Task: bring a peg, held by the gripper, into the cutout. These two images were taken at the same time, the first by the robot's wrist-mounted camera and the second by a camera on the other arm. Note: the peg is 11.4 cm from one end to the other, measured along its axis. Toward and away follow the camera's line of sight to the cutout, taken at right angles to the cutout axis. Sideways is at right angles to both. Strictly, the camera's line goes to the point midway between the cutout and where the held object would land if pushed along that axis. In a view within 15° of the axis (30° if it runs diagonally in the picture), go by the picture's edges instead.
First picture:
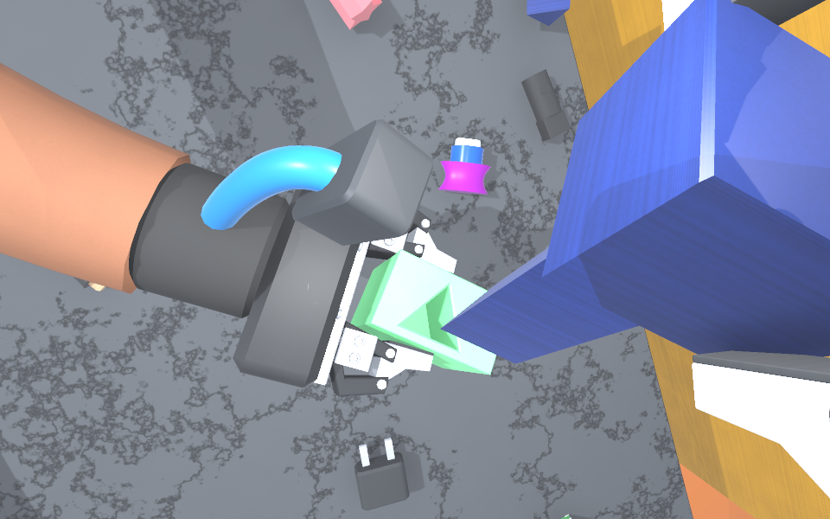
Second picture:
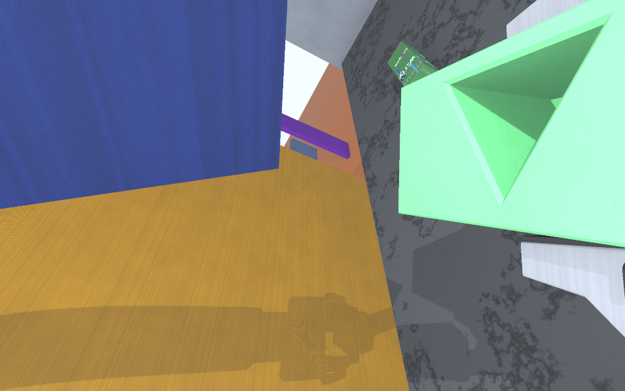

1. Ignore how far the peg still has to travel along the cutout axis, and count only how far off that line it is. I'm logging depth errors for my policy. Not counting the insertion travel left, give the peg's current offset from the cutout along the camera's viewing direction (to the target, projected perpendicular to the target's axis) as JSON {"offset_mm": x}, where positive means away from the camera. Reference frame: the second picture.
{"offset_mm": 2.8}
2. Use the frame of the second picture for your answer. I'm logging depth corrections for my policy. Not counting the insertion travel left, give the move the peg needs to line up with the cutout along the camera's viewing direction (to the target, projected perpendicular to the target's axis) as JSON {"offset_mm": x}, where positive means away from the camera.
{"offset_mm": -2.8}
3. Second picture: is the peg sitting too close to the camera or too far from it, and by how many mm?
too far from the camera, 2.8 mm
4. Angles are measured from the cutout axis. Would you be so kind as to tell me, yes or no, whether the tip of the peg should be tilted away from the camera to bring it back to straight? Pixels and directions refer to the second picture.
No
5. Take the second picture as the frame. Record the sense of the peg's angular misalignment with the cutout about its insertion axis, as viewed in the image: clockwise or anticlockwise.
clockwise
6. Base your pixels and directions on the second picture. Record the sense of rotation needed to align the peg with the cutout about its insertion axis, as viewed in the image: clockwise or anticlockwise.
anticlockwise
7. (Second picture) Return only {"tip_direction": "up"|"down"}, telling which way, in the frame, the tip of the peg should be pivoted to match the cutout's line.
{"tip_direction": "down"}
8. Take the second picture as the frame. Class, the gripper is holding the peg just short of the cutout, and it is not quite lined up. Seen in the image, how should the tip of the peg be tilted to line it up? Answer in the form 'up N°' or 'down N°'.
down 7°
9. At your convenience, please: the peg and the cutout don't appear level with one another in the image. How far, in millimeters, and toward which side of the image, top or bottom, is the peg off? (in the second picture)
Toward the top, 3.3 mm
